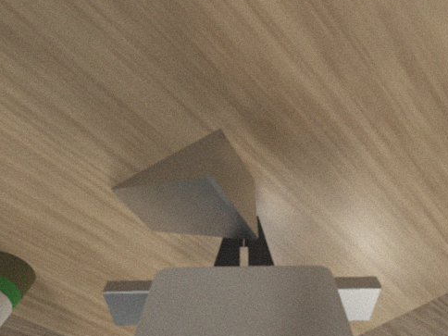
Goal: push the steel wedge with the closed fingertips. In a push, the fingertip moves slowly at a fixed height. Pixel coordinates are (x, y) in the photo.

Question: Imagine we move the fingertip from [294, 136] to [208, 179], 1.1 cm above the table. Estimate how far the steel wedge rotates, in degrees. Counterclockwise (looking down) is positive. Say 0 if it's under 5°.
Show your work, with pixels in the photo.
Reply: In the photo, it goes mostly left.
The center of mass is at [194, 191]. Projected to the push's height, it's at [196, 185].
The push's line passes through the center of mass.
Pushing left, through the center of mass, slides it with almost no turn.
Answer: 0
